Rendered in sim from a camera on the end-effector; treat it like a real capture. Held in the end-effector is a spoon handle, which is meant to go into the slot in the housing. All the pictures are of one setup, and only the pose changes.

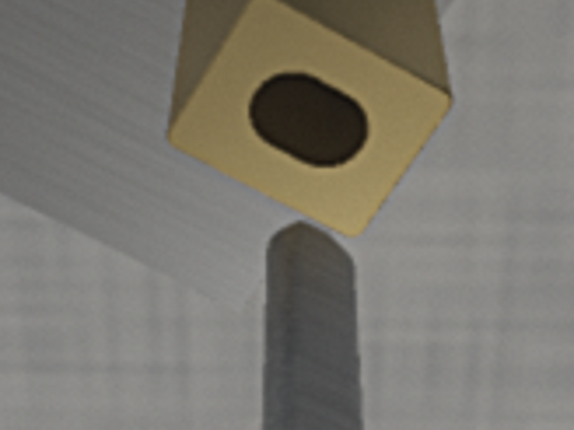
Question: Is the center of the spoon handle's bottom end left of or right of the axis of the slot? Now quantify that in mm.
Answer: 0 mm
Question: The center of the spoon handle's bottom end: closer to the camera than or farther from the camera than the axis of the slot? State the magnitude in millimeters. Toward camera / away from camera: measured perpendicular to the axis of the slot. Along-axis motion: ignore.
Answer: 0 mm
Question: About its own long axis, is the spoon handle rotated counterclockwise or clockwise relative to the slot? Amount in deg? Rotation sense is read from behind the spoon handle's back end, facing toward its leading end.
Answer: 0°
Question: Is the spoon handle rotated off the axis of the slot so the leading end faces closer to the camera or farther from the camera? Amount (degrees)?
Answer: 0°
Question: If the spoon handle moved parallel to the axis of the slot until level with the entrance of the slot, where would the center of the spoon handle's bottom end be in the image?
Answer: [309, 120]
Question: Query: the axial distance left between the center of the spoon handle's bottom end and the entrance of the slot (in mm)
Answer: 29

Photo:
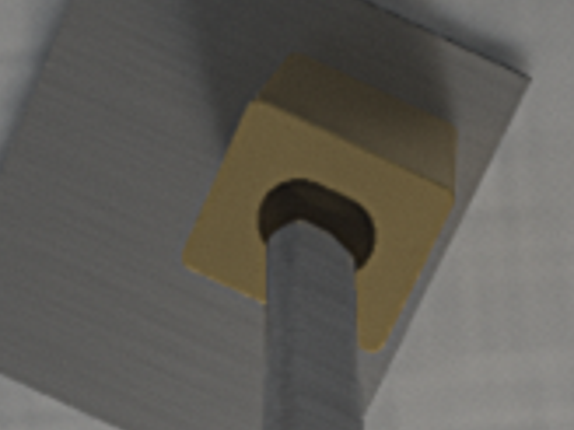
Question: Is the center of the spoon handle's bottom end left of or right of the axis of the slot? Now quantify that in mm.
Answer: 2 mm right
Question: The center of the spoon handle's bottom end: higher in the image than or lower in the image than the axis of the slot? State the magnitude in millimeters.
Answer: 6 mm higher
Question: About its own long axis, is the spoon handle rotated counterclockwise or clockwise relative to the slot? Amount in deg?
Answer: 7° clockwise
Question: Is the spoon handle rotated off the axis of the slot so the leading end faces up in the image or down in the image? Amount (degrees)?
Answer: 17° up
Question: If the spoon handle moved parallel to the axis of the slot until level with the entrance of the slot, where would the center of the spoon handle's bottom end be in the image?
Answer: [331, 186]
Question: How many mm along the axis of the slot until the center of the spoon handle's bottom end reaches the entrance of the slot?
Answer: Unclear when looking along the axis: probably 19 to 42 mm. A look from the side would help.

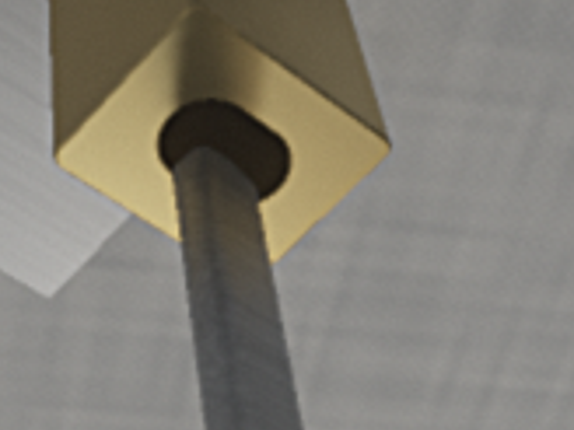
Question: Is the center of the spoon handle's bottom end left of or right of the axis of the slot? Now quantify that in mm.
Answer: 2 mm left
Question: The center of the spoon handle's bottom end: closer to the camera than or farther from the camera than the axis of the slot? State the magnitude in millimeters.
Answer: 1 mm farther
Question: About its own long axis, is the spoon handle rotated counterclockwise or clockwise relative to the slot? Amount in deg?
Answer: 0°
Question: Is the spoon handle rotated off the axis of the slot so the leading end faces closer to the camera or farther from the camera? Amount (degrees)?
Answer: 0°
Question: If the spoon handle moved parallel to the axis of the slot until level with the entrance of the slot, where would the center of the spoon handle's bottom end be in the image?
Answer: [211, 165]
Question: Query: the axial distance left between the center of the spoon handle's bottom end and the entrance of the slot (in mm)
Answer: 0

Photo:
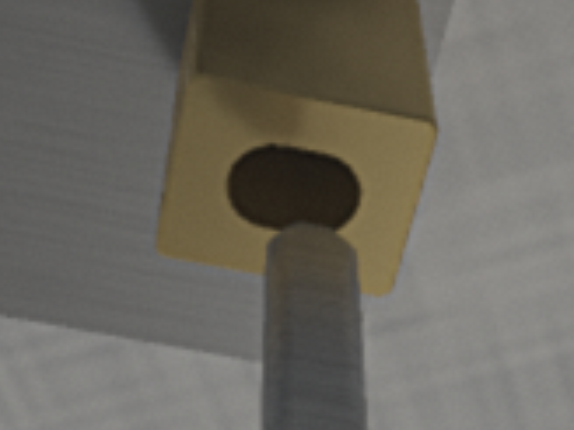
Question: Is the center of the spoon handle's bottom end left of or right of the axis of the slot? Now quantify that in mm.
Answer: 2 mm right
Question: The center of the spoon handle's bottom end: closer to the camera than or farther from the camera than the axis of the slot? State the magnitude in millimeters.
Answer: 0 mm
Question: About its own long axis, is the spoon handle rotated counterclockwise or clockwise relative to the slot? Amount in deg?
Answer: 0°
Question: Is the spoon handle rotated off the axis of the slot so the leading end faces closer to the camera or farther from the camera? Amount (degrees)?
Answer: 0°
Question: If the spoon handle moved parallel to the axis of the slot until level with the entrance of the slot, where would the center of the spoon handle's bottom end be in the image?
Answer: [310, 194]
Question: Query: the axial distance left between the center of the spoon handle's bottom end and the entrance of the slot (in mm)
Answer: 10

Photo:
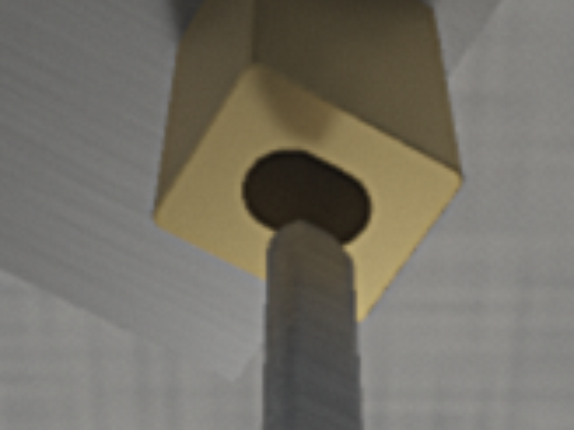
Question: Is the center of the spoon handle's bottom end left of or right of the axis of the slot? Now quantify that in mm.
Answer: 0 mm
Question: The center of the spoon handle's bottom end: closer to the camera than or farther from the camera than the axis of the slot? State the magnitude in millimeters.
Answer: 0 mm
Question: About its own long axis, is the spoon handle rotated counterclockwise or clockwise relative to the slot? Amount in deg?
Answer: 0°
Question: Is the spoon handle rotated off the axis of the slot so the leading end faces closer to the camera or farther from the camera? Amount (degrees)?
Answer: 0°
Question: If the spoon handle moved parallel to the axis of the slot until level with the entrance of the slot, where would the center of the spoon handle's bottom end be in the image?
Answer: [310, 198]
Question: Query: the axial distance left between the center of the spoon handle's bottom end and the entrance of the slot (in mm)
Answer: 9

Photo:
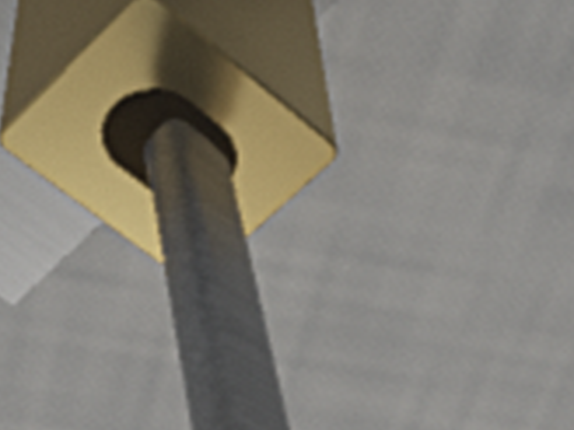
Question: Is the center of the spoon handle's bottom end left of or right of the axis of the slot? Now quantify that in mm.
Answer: 1 mm right
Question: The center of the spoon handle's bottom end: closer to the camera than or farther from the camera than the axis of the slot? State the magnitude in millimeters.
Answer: 2 mm closer
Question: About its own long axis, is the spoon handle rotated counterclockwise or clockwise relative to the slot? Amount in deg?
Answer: 1° clockwise
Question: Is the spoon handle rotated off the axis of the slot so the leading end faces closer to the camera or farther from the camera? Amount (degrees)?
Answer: 5° closer
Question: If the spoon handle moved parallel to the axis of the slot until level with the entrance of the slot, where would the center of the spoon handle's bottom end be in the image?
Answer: [183, 132]
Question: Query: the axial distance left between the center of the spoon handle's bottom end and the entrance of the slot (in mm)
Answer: 1

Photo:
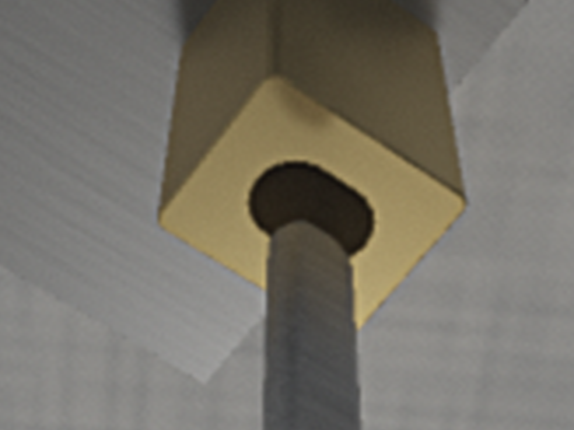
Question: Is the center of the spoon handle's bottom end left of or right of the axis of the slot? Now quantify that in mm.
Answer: 0 mm
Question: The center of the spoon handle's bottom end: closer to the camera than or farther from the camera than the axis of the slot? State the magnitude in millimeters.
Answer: 3 mm closer
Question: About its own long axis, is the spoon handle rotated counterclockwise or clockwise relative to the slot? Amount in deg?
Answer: 0°
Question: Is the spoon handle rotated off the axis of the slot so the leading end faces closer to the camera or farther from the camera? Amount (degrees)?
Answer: 0°
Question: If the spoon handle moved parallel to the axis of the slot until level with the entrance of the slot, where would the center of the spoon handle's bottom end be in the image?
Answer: [309, 193]
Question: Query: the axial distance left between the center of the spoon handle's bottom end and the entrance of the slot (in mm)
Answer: 11

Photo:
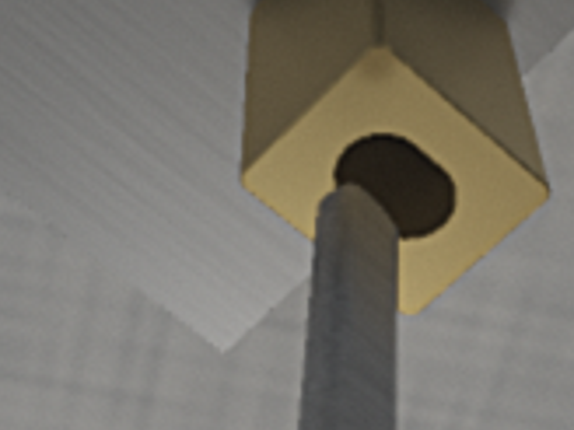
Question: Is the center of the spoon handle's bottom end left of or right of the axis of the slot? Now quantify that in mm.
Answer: 4 mm left
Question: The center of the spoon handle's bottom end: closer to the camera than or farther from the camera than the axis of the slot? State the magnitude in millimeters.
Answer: 5 mm closer
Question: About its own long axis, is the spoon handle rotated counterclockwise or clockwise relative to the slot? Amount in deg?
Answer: 2° clockwise
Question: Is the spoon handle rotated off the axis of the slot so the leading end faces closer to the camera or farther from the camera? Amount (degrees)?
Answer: 2° closer
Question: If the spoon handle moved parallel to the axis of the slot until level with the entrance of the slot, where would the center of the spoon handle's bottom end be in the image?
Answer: [355, 154]
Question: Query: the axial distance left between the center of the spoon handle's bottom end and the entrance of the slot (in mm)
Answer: 12
